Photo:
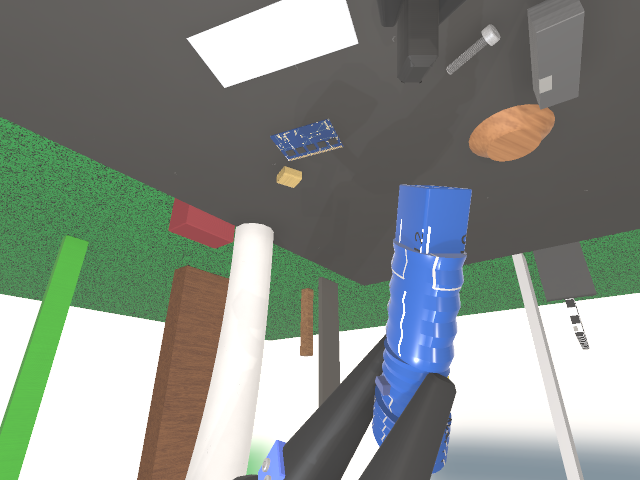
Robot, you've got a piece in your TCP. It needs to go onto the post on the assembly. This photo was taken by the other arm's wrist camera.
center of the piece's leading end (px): [433, 186]
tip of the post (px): [416, 75]
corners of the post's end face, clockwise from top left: [411, 65], [433, 65], [421, 83], [401, 83]
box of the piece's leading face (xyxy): [398, 184, 473, 189]
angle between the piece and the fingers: 26°
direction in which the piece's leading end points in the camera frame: [0.04, -0.98, -0.19]
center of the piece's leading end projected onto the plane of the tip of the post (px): [433, 75]
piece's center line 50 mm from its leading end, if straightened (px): [432, 370]
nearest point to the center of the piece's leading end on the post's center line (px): [416, 186]

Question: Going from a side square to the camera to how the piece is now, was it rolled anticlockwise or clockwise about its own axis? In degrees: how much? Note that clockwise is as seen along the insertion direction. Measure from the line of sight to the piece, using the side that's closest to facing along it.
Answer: clockwise, 29°

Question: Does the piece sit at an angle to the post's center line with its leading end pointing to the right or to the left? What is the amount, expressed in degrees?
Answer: right, 5°

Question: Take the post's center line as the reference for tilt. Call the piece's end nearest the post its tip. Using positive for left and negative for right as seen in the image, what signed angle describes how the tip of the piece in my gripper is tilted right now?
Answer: -5°

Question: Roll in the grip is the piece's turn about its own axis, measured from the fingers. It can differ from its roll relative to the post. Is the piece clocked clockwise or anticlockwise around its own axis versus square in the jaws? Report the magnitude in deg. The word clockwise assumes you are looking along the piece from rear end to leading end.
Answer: 0°

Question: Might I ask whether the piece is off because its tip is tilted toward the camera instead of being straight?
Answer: Yes

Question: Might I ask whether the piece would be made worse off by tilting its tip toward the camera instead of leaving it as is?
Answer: Yes

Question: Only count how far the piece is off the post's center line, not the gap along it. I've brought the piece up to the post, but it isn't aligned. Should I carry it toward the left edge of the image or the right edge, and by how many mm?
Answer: The left edge, 4.5 mm

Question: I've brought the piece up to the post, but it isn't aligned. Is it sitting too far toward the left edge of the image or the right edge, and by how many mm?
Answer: The right edge, 4.5 mm

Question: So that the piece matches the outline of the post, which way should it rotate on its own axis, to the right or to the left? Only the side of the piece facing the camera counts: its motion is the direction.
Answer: left
